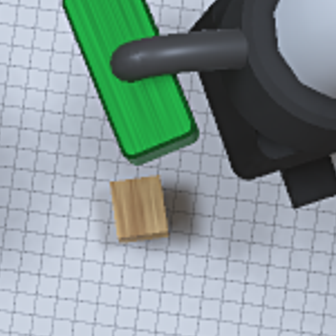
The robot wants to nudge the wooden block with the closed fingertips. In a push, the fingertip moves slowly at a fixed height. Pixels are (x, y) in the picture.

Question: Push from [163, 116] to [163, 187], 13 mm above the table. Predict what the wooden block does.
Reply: It slides, and turns clockwise by about 30° (seen from above).
